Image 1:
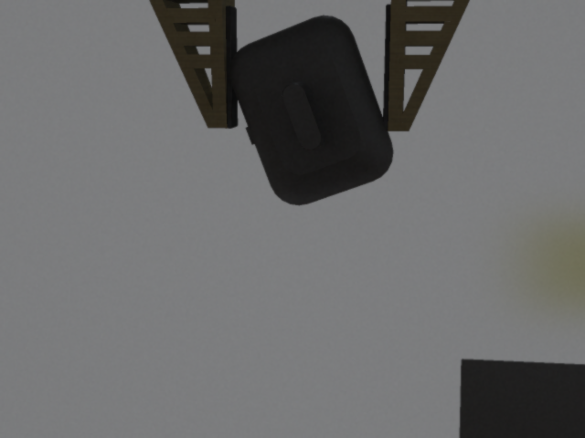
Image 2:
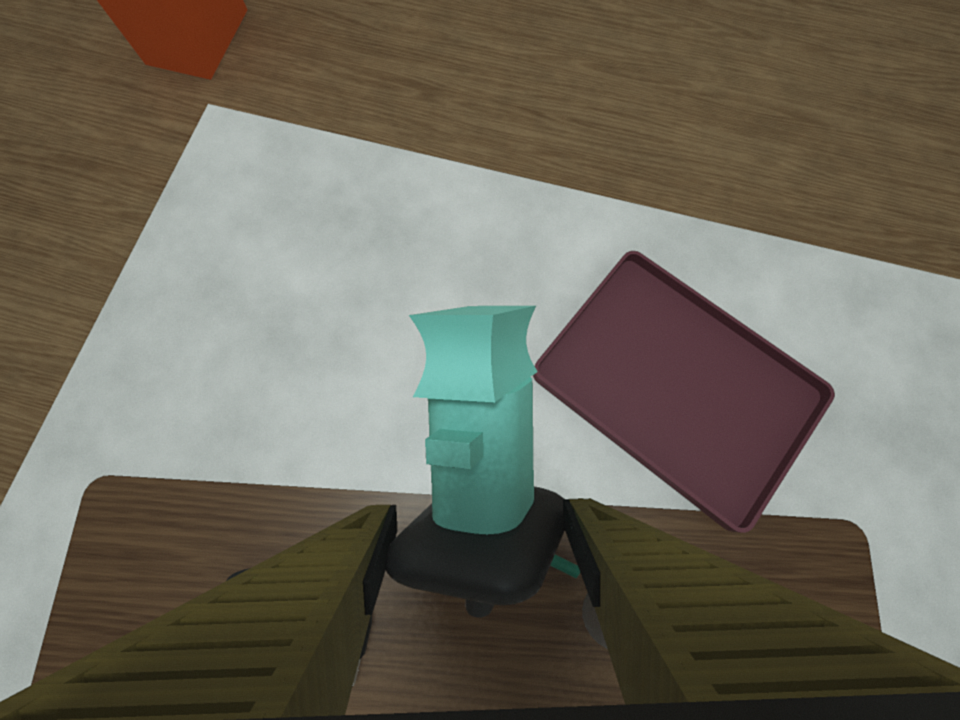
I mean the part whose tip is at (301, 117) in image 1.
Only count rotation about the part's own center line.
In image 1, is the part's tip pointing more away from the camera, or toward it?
toward

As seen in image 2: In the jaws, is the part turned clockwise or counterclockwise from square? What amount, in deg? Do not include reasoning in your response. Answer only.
21.0° clockwise

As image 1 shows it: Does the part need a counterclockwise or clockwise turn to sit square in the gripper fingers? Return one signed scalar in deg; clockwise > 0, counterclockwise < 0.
21.0
